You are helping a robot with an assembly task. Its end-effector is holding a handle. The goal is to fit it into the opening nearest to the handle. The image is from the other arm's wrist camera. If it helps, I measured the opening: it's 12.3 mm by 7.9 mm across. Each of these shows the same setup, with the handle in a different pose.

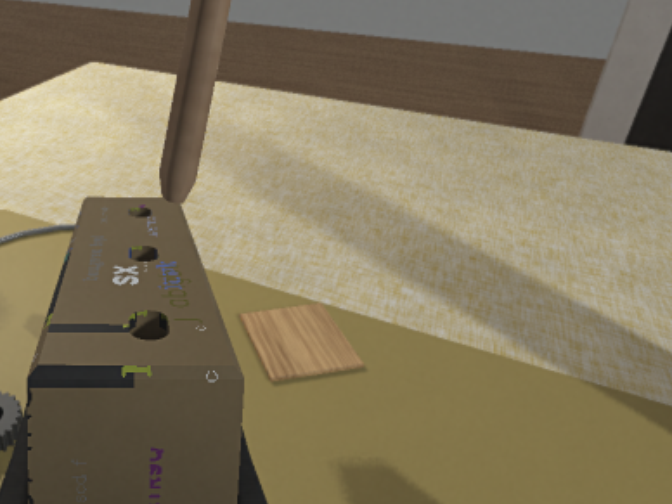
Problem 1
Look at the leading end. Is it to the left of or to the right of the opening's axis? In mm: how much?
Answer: 4 mm right

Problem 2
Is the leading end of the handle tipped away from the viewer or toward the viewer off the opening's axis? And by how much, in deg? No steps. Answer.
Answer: 3° toward
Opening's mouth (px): (149, 324)
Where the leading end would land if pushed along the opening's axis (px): (167, 350)

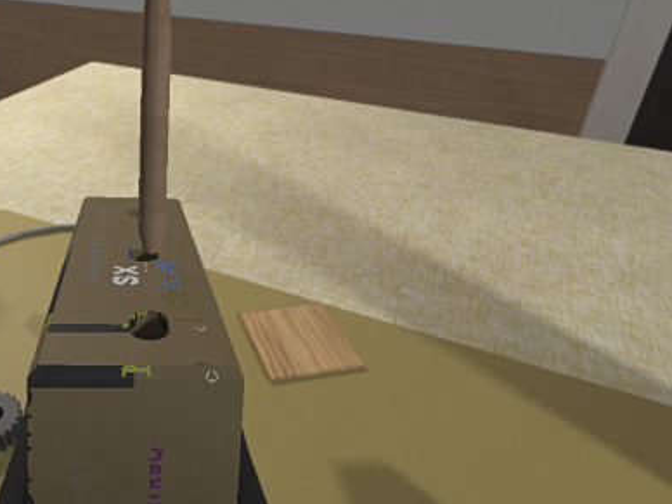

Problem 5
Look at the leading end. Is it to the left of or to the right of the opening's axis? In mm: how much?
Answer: 0 mm

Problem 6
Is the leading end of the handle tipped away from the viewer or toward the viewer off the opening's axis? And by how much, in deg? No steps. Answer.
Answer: 0°
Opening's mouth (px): (149, 324)
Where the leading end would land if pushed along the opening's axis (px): (149, 324)

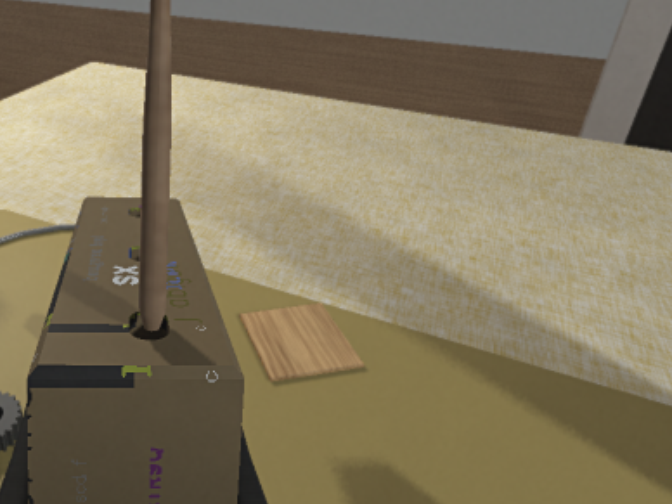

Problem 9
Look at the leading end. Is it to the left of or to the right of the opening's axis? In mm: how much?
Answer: 0 mm

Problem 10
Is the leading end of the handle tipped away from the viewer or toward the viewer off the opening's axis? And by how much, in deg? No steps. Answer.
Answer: 0°
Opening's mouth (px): (149, 324)
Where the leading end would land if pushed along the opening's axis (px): (151, 327)

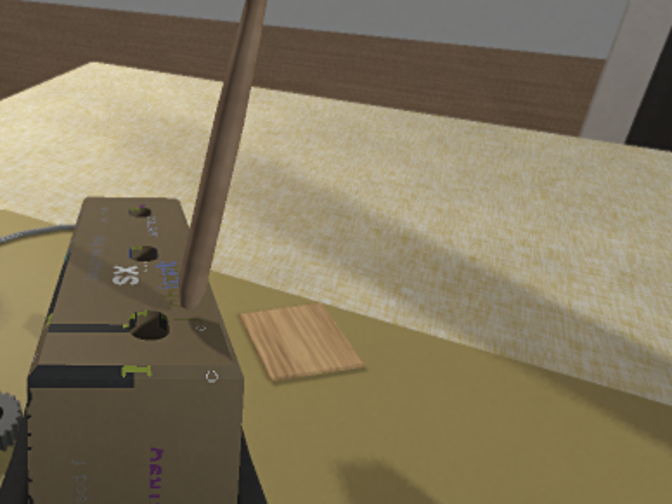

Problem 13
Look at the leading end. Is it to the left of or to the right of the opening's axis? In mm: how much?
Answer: 8 mm right

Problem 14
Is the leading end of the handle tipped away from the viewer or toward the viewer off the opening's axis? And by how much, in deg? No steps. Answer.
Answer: 2° toward
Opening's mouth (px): (149, 324)
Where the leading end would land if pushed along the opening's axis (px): (186, 317)

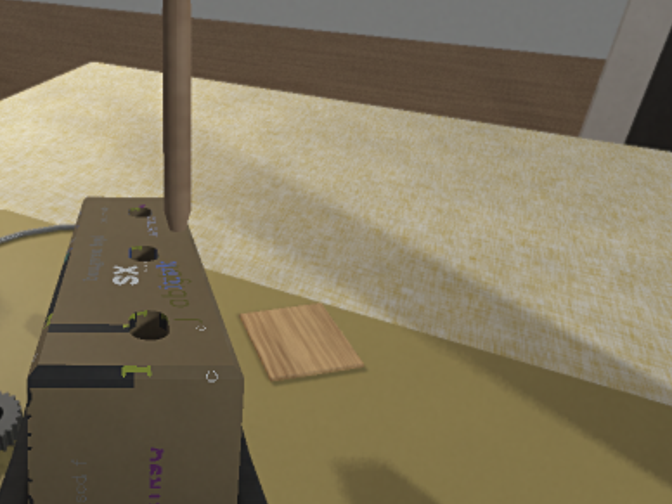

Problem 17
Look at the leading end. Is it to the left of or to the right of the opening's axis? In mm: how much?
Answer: 5 mm right

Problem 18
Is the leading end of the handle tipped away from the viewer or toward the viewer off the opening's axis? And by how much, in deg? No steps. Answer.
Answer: 2° away
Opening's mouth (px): (149, 324)
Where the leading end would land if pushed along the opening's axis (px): (174, 324)

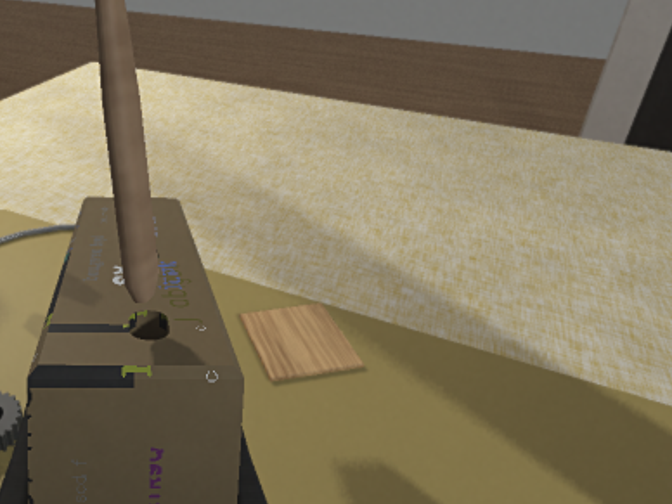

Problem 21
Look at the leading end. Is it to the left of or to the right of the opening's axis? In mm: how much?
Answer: 1 mm left

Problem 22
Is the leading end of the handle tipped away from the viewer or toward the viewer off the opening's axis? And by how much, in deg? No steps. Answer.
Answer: 0°
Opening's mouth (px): (149, 324)
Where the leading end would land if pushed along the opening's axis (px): (143, 327)

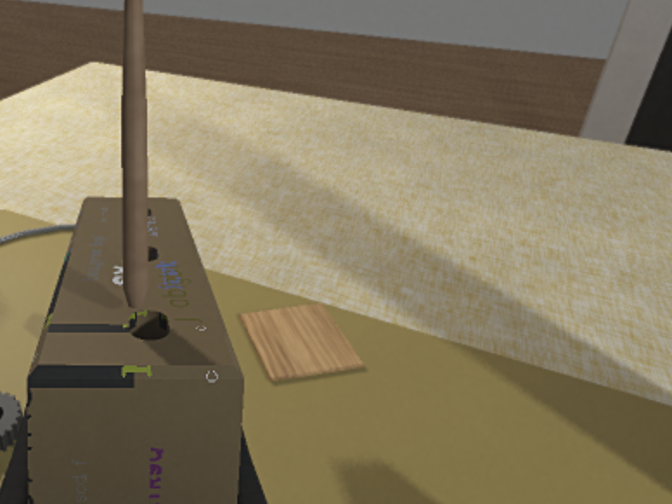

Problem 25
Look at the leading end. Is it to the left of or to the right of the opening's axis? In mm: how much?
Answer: 3 mm left

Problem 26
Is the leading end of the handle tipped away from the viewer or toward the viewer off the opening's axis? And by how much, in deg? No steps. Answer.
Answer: 5° toward
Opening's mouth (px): (149, 324)
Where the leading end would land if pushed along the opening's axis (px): (135, 315)

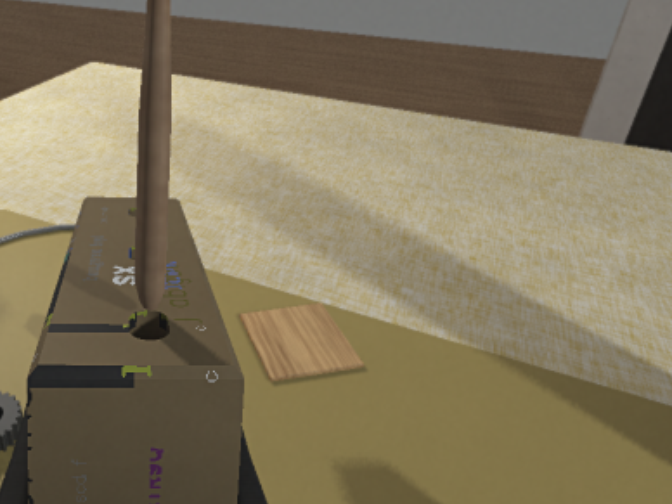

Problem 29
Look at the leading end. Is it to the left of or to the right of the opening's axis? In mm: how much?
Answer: 0 mm

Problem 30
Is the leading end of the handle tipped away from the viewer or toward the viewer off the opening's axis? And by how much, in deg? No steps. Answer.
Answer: 0°
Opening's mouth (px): (149, 324)
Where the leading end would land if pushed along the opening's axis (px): (148, 314)
